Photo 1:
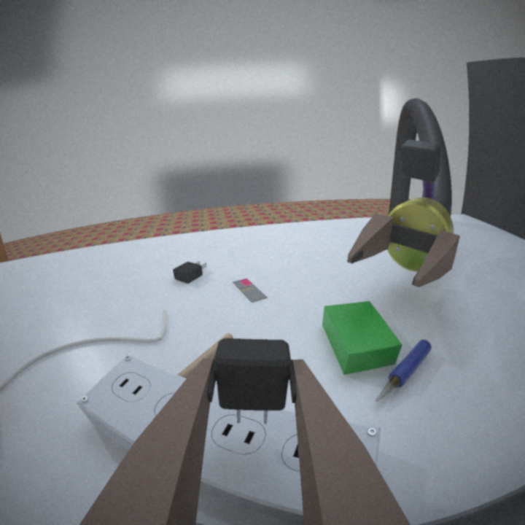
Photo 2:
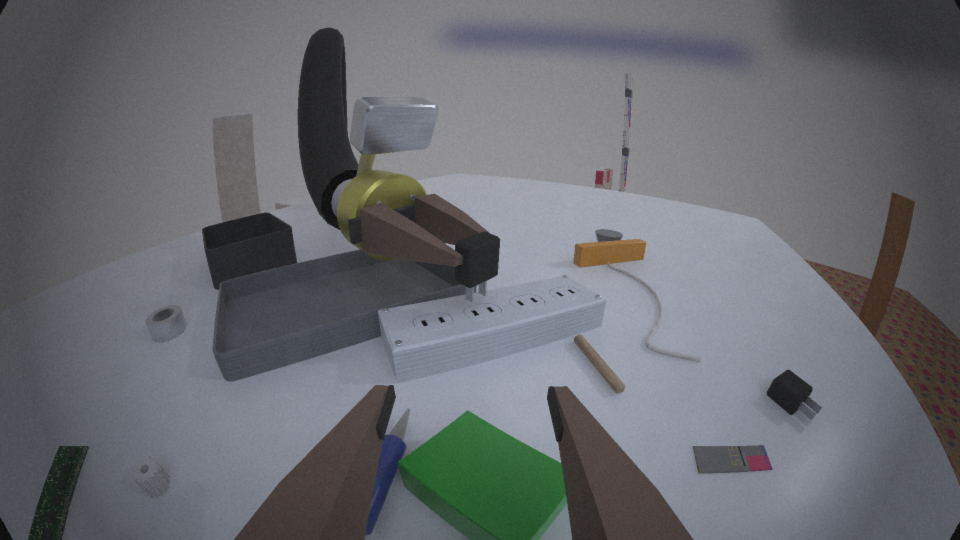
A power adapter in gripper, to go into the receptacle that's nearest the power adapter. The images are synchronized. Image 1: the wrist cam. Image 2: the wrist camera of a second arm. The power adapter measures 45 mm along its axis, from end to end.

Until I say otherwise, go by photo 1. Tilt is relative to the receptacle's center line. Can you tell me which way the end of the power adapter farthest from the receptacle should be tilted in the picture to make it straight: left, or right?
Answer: Left
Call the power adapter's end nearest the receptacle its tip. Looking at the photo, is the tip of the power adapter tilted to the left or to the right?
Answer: To the left.
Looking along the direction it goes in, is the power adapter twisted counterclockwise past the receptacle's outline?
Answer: Yes.
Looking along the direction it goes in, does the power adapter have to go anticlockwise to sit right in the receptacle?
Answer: No
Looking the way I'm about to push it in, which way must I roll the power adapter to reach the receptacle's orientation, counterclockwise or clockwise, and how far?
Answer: Clockwise, 20.8°.
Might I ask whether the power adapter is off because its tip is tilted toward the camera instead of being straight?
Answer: Yes
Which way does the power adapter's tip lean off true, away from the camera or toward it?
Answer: Toward
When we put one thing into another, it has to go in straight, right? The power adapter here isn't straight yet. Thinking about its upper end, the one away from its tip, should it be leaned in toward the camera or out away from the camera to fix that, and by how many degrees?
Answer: In toward the camera, 4.7 degrees.
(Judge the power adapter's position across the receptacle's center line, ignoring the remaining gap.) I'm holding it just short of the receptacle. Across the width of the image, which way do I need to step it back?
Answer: To the left.
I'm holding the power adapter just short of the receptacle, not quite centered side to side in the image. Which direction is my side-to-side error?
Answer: Rightward.
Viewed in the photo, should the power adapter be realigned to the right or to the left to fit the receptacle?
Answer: Left
